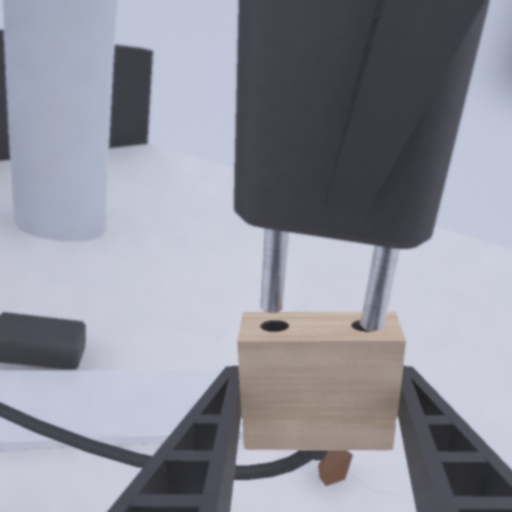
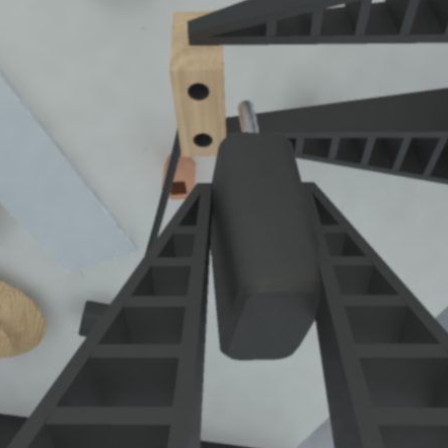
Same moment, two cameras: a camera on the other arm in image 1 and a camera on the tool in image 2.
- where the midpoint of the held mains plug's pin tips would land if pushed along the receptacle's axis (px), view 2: (238, 117)
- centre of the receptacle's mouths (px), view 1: (320, 325)
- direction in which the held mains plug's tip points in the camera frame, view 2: [-0.09, -0.77, 0.63]
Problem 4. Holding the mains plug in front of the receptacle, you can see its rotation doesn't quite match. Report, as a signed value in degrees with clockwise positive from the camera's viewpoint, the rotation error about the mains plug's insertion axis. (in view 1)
+11 degrees
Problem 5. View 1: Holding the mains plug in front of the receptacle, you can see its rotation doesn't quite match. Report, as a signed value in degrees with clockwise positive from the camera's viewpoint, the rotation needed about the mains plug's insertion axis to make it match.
-11 degrees
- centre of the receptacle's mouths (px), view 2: (200, 117)
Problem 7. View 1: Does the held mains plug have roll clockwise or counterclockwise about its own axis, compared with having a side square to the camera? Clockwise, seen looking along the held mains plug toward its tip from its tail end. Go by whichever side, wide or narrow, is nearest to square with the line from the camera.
clockwise
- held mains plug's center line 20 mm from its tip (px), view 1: (335, 209)
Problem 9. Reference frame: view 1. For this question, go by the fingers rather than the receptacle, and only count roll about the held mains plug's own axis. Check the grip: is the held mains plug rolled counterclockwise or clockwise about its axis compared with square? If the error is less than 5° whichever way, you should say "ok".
clockwise
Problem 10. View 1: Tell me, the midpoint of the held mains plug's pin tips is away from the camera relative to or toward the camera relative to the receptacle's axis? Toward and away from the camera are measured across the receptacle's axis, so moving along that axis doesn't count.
toward
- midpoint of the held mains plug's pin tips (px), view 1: (320, 317)
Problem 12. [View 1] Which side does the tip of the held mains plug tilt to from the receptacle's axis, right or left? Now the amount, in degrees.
5° left
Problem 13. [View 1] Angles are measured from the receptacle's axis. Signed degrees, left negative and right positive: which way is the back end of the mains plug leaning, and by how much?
+5°
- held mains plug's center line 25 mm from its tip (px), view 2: (249, 196)
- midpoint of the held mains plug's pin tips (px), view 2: (239, 133)
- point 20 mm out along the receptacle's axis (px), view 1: (322, 228)
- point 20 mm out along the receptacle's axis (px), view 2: (200, 169)
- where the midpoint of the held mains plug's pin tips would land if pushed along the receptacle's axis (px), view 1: (319, 350)
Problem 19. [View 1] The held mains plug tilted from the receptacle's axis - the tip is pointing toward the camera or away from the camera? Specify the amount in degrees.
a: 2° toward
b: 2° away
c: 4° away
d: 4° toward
c
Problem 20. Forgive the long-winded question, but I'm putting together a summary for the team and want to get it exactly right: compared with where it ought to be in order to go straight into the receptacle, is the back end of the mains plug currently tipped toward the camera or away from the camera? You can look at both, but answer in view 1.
Toward
